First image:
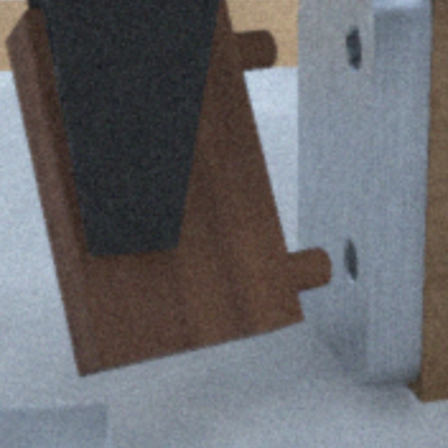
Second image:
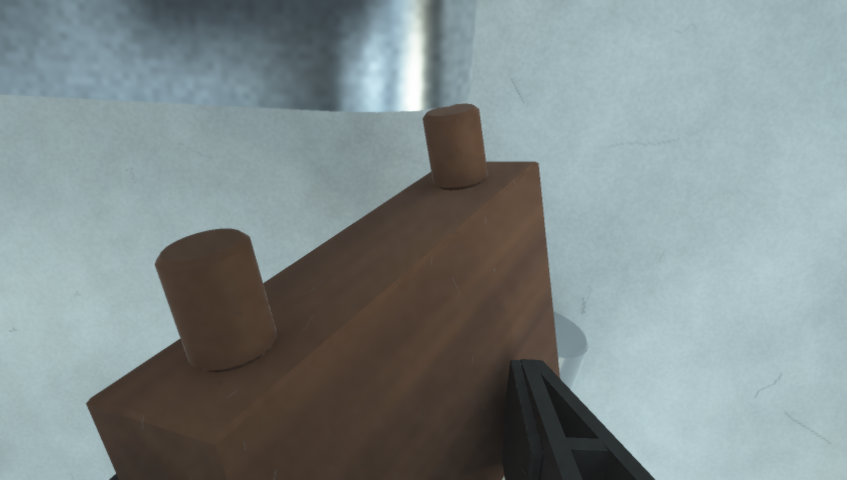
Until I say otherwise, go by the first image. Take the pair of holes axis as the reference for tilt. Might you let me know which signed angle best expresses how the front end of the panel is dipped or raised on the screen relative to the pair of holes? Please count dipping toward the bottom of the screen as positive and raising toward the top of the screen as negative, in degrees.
-4°

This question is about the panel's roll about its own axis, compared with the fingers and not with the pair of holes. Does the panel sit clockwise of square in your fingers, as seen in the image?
No

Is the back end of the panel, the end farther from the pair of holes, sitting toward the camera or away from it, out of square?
Toward the camera

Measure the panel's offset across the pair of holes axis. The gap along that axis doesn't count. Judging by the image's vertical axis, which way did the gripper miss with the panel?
Up

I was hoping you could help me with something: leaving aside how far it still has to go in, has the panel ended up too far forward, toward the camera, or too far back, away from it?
forward

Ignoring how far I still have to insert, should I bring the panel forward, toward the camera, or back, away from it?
I should bring it back.

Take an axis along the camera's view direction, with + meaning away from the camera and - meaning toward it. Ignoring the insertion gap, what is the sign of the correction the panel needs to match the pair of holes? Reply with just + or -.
+

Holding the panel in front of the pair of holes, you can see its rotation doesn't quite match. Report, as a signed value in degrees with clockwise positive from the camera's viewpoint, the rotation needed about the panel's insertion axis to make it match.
+30 degrees

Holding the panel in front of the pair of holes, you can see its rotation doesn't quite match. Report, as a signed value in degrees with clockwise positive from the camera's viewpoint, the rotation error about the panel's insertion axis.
-30 degrees

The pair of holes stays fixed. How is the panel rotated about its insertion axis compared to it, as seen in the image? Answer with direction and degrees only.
counterclockwise 30 degrees
